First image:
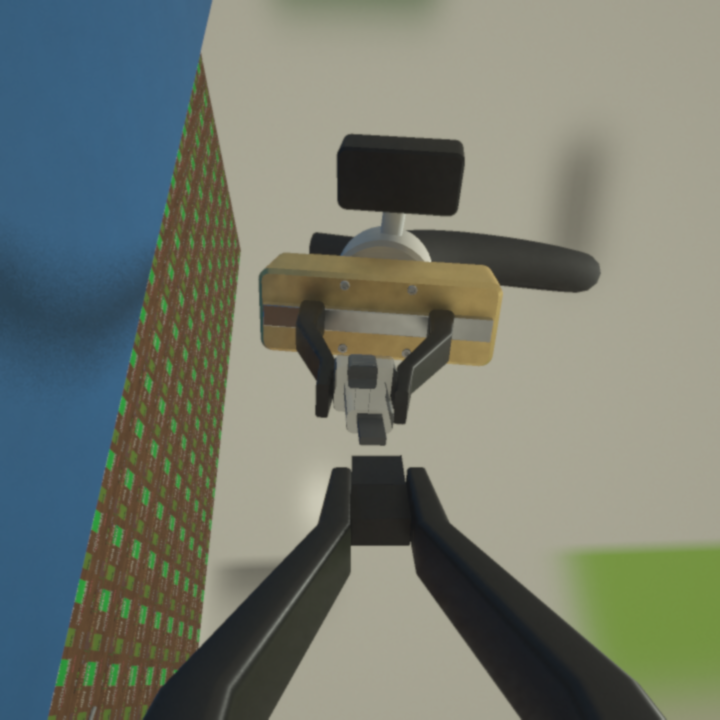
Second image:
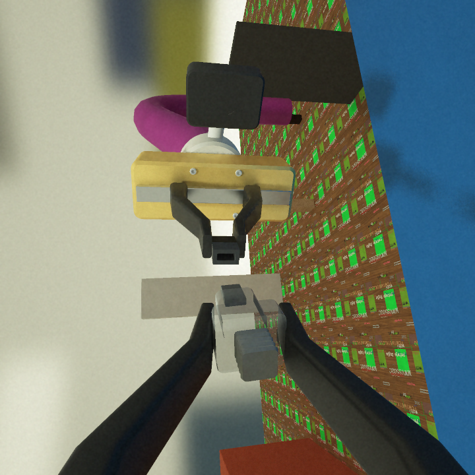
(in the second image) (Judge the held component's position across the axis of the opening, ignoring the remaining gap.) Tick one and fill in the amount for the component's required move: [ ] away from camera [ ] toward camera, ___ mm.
Toward camera, 6.1 mm

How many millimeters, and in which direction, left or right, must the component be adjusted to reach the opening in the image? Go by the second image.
1.6 mm, right

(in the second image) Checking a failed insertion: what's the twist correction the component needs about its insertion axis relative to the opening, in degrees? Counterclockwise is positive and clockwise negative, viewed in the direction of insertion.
-3.9°

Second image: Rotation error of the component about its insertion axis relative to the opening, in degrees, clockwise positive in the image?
-3.9

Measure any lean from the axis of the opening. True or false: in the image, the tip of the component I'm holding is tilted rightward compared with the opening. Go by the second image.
False
